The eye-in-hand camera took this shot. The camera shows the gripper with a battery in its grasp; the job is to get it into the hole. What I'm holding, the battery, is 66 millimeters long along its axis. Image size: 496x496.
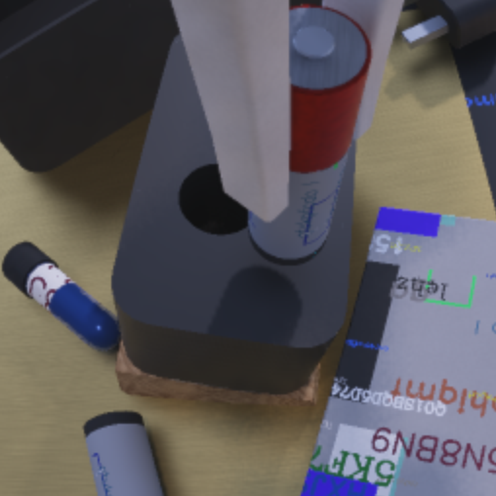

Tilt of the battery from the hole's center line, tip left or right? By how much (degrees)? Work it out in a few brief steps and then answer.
Tip at (287, 230)
50 mm back along its center line: (305, 103)
If it were straight, that would be at (328, 95)
The difference has a component of 21.3 px left
At about 5.81 px/mm, that's 21.3 / 5.81 = 3.7 mm
Its rear end leans asin(3.7 / 50) = 4° that way, so its tip points right
Answer: Right, 4°
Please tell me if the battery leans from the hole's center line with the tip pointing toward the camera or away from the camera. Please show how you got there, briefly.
If it were straight, the battery would be seen about 29° from end-on
It's seen about 26° from end-on
Its rear end leans 29 - 26 = 3° toward the camera, so its tip points away from the camera
Answer: Away
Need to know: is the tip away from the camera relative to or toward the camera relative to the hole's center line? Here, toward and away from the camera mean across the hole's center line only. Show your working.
Tip at (287, 230), hole at (219, 198)
Gap along the axis ≈ 9.2 mm
Pushed straight in, it lands at (282, 247)
Its miss has a component of 36.2 px toward the camera
Scale that way ≈ 3.56 px/mm
Offset = 36.2 / 3.56 = 10.2 mm
Answer: Toward
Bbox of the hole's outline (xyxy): [178, 163, 261, 234]
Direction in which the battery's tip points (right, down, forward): [-0.06, 0.54, 0.84]
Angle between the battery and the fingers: 8°
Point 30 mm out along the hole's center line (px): (228, 127)
